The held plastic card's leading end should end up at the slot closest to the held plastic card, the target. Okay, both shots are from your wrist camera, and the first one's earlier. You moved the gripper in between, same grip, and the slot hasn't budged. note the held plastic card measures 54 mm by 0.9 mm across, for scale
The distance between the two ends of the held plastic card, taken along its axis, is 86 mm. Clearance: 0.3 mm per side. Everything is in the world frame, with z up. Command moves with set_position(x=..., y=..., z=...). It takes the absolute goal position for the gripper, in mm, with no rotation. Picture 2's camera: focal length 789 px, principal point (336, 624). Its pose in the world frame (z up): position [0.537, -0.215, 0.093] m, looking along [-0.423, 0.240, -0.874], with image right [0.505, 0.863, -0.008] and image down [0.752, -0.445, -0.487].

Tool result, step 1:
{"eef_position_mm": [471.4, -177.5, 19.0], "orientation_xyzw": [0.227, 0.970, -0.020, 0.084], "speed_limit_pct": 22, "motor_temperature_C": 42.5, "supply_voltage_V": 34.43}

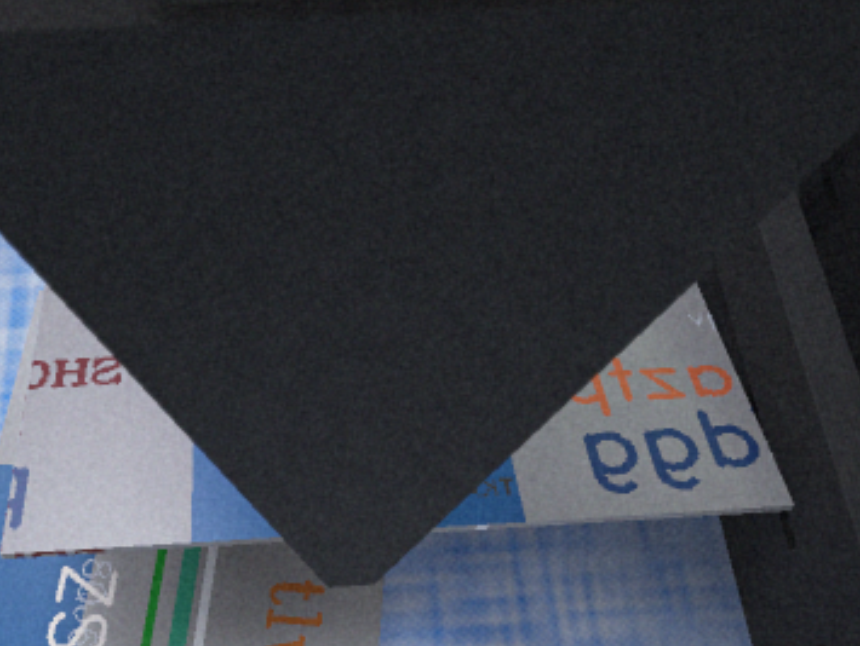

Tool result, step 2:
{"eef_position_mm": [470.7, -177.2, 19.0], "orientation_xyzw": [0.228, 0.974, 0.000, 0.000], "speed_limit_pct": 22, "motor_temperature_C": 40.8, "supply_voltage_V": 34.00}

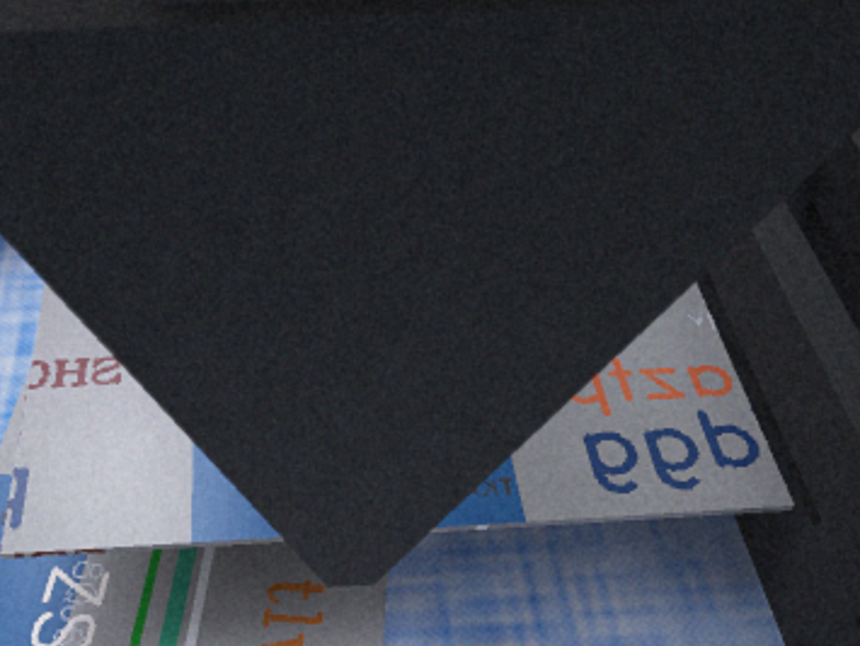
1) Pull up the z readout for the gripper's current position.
19.0
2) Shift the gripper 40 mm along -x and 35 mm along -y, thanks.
set_position(x=430.7, y=-212.2, z=19.0)
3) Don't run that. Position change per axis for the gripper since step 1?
[-0.7, 0.3, 0.0]
